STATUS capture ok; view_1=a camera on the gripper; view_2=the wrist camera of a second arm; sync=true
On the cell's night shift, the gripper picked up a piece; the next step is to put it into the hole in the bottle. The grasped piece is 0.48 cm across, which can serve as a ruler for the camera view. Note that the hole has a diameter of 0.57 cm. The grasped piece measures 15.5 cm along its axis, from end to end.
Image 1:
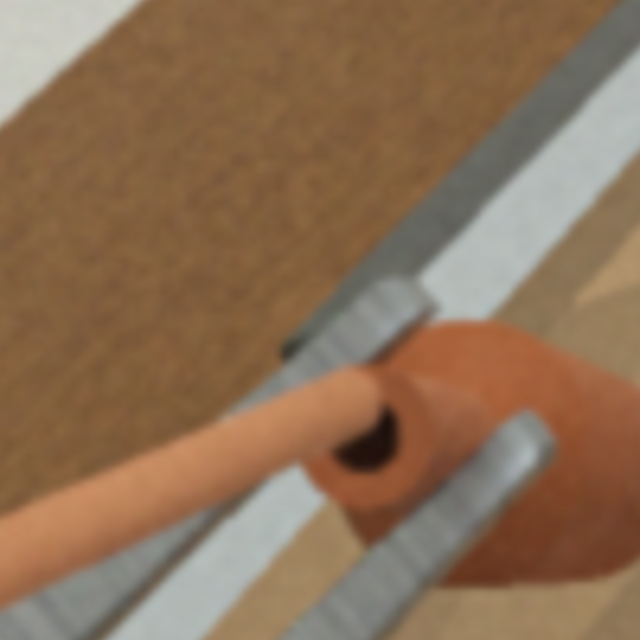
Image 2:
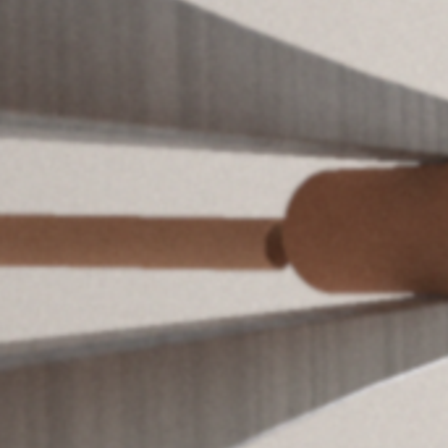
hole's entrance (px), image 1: (364, 436)
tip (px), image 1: (351, 401)
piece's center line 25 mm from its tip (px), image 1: (205, 469)
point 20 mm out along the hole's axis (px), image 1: (305, 424)
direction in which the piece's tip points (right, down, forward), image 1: [0.47, -0.34, 0.82]
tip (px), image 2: (280, 244)
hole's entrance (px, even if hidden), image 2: (336, 231)
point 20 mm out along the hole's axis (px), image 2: (166, 235)
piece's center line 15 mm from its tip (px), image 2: (118, 241)
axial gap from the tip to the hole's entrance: 8.7 mm
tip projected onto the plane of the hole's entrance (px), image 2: (355, 243)
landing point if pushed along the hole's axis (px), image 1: (375, 407)

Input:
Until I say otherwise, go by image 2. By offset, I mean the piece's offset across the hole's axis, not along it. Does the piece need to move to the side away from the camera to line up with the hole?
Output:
No

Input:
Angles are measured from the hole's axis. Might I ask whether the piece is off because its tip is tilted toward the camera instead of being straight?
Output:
No

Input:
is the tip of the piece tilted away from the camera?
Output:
yes

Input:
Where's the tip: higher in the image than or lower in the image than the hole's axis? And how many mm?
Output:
lower, 1.0 mm

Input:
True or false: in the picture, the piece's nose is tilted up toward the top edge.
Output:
False

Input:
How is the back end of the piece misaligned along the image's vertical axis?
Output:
Tilted up
